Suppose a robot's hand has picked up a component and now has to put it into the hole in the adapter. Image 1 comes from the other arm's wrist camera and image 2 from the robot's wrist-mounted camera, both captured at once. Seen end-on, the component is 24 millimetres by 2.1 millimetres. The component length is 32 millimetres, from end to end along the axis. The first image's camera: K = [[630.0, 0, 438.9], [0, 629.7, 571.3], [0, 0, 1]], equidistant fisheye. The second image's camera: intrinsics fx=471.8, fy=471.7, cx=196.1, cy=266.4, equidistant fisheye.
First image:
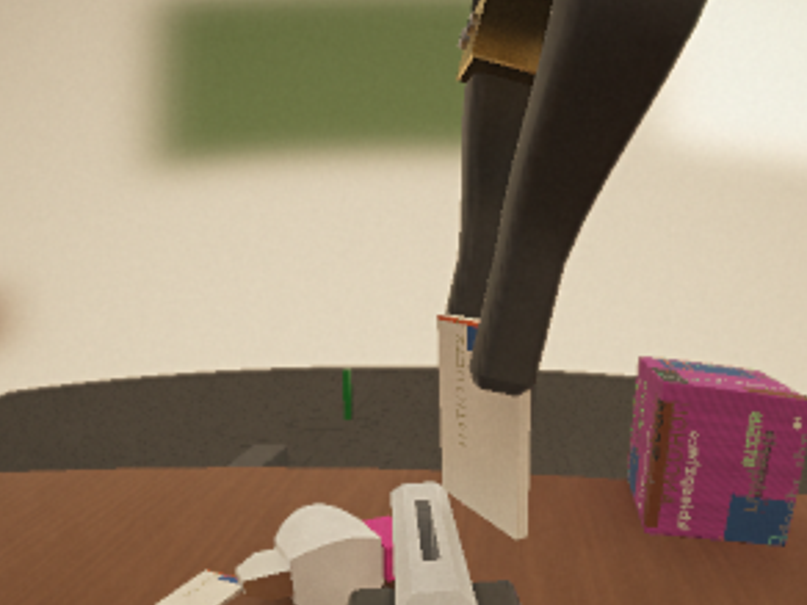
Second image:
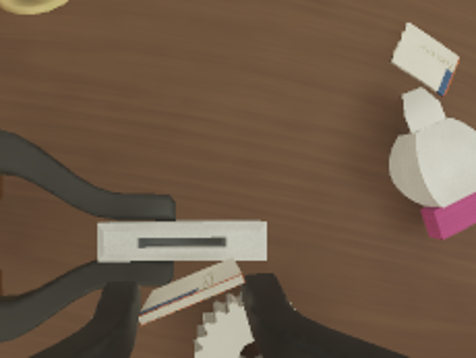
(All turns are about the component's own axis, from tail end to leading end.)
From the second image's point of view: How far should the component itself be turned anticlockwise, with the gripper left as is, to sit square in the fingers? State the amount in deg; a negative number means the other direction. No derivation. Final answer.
-19.8
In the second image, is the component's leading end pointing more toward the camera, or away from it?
away
